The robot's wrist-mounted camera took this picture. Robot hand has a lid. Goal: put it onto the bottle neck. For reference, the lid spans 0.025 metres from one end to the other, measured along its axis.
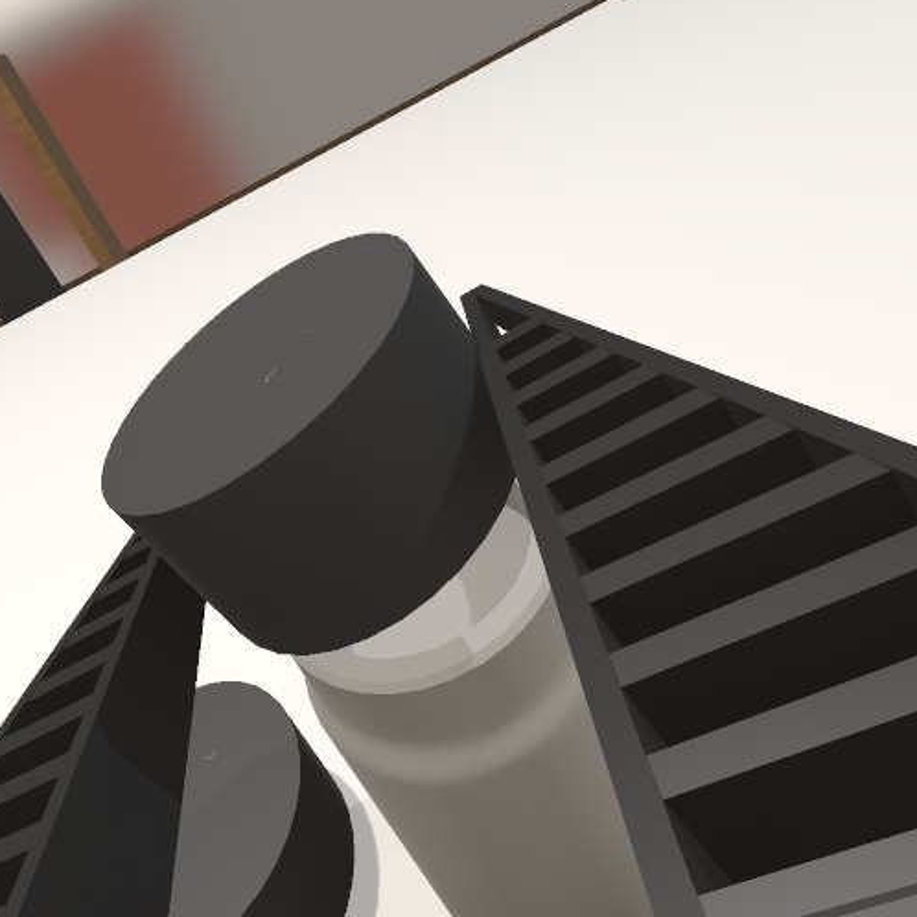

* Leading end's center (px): (362, 485)
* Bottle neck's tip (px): (406, 540)
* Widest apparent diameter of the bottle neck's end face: 297 px
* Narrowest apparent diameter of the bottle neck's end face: 221 px
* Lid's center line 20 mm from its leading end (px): (272, 381)
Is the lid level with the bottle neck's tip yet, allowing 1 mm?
No
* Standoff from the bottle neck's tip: 11 mm
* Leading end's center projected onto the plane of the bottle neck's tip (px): (394, 543)
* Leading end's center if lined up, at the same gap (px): (374, 482)
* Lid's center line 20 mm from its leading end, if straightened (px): (298, 369)
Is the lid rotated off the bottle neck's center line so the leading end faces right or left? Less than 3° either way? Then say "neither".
Right
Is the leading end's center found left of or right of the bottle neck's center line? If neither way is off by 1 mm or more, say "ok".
Left
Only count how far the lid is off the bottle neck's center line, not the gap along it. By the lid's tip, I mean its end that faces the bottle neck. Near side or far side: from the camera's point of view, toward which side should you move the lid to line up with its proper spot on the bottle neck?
Near side
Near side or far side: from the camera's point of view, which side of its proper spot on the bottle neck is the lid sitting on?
Far side
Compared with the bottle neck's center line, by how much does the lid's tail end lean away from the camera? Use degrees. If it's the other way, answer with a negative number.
3
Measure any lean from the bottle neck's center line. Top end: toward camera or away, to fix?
toward
